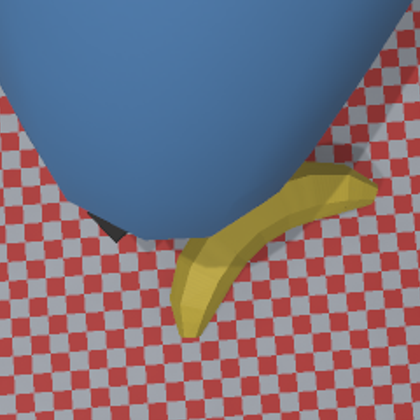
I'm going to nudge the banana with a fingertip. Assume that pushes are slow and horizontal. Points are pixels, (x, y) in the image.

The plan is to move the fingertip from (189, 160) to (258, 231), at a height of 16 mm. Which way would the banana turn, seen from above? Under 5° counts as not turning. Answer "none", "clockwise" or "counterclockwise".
none
